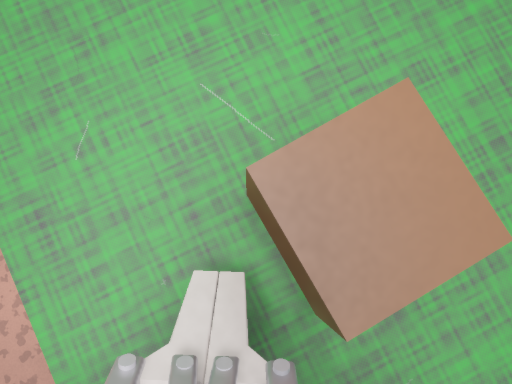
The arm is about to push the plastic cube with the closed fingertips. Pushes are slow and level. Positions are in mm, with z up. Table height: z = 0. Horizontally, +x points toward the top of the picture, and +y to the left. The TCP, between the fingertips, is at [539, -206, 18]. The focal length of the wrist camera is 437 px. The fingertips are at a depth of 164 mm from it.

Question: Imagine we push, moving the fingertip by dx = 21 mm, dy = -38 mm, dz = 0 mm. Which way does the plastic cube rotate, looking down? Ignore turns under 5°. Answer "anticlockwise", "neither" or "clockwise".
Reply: neither
